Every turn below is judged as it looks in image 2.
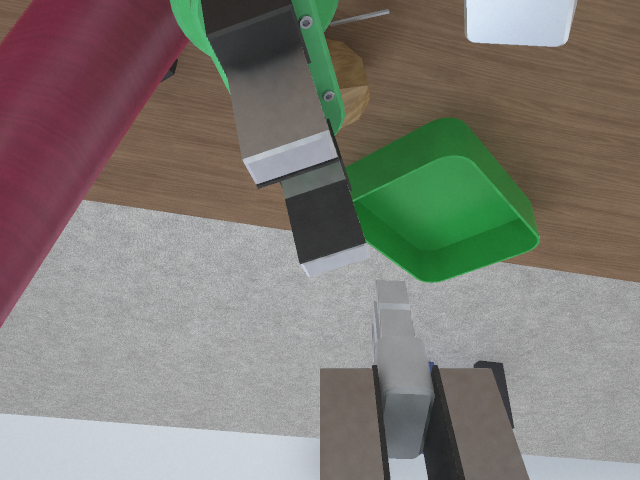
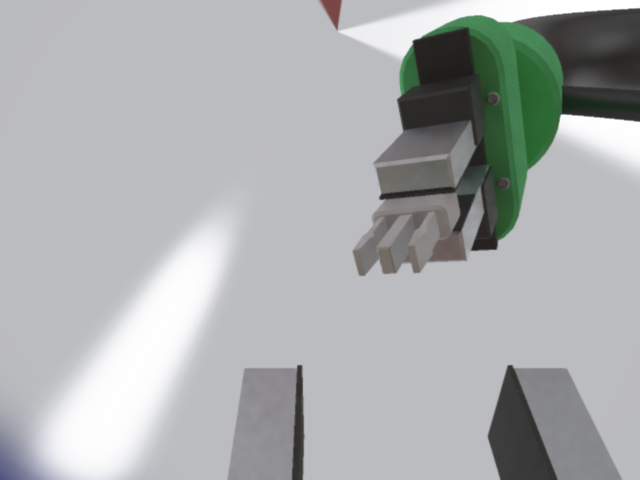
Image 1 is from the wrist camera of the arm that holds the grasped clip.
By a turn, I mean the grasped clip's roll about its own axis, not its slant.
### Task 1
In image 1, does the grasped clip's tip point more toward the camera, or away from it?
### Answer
away

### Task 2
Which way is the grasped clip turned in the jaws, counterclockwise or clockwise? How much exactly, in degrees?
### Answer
counterclockwise, 2°

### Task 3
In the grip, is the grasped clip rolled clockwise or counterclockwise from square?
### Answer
counterclockwise

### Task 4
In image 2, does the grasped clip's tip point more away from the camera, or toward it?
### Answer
toward
